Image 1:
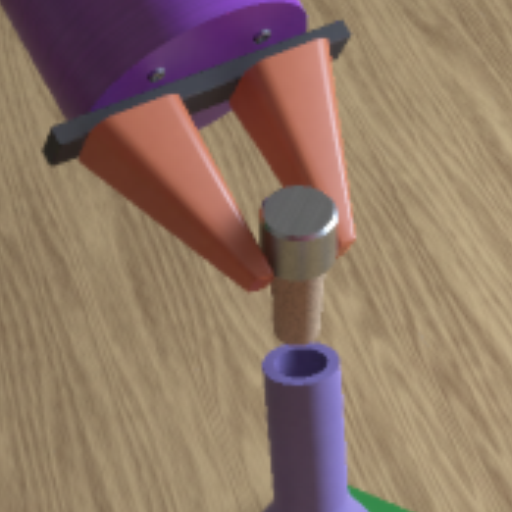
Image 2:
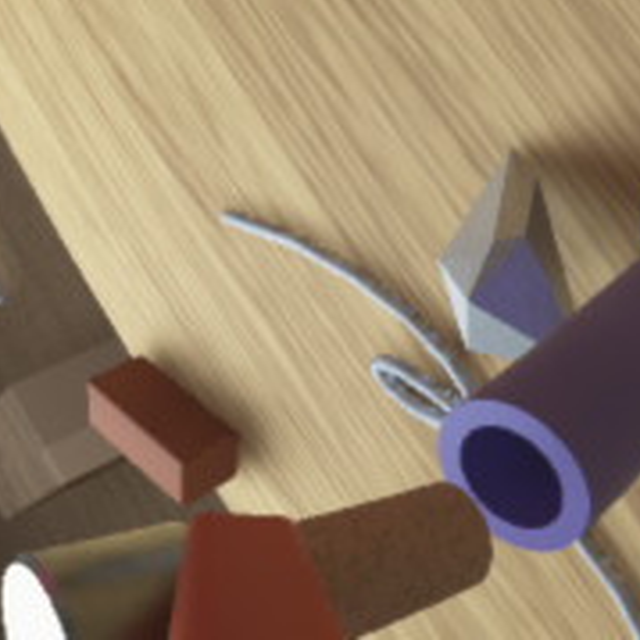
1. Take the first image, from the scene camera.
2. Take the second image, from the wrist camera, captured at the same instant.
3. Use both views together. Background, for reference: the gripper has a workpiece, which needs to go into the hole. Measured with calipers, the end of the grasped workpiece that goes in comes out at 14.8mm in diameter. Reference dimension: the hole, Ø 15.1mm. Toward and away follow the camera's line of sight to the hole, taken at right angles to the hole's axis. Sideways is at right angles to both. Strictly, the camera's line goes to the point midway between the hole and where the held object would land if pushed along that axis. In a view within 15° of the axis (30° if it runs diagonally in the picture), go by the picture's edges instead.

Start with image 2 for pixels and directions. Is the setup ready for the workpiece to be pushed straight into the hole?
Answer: No. Tilt the workpiece's rear end 16° right and 3° away from the camera, pivoting on its leading end. Shift the workpiece 0.8 mm left. Then slide it straight in.
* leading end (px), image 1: x=296, y=328
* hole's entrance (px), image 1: x=300, y=362
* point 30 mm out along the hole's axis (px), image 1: x=294, y=272
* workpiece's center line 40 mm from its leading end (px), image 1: x=298, y=228
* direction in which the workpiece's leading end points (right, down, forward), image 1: [0.06, 0.65, 0.76]
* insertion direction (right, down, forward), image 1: [0.12, 0.83, 0.55]
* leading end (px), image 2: x=452, y=535
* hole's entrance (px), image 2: x=510, y=478
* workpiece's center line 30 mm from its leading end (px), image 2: x=205, y=617
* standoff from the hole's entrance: 11.1 mm
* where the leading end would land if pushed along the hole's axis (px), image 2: x=515, y=482
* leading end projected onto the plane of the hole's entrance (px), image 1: x=299, y=361
